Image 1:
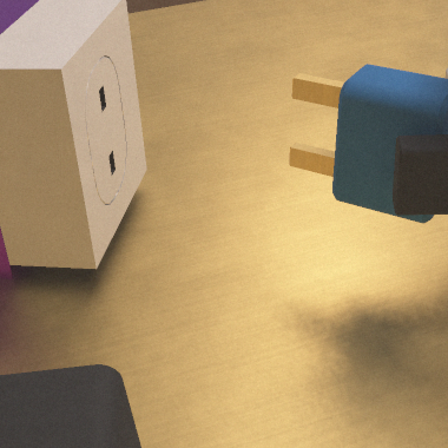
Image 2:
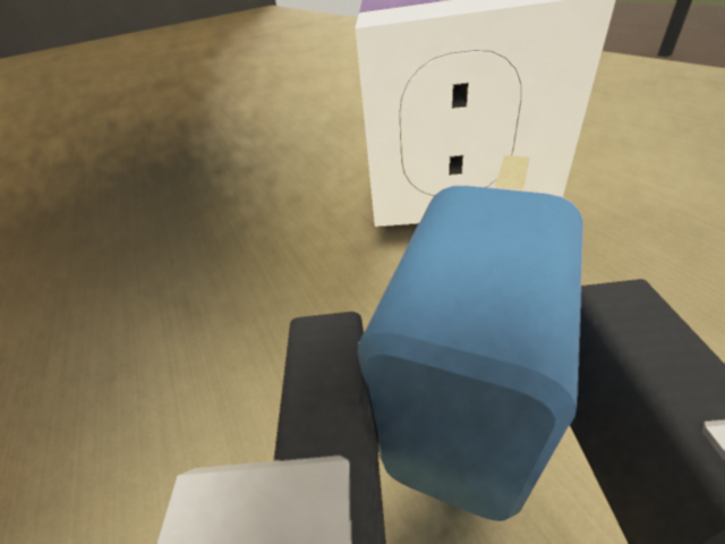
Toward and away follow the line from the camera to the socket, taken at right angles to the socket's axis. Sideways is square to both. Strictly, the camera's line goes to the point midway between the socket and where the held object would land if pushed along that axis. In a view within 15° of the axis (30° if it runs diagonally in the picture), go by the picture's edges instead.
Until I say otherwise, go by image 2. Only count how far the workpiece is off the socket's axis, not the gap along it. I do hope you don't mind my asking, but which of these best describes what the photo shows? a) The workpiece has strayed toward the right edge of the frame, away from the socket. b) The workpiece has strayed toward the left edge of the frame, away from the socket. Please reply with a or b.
a
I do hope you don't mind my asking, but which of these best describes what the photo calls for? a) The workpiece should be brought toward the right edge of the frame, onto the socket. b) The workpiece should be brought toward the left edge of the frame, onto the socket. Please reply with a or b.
b
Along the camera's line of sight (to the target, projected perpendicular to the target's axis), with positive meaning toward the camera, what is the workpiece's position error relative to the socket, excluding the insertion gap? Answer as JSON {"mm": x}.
{"mm": 4}
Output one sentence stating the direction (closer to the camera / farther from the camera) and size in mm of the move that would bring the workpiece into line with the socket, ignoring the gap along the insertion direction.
Move it 4 mm farther from the camera.
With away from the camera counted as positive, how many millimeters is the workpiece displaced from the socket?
-4 mm
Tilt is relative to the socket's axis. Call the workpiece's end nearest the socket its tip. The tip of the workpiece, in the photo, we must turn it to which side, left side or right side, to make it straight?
left
